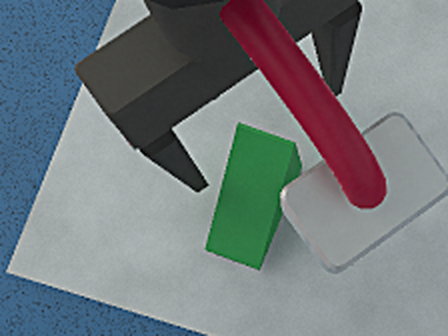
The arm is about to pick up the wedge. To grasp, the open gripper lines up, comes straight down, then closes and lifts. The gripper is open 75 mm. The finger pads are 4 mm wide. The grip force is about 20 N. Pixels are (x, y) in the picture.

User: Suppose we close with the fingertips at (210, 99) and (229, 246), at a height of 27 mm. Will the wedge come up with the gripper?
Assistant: No.
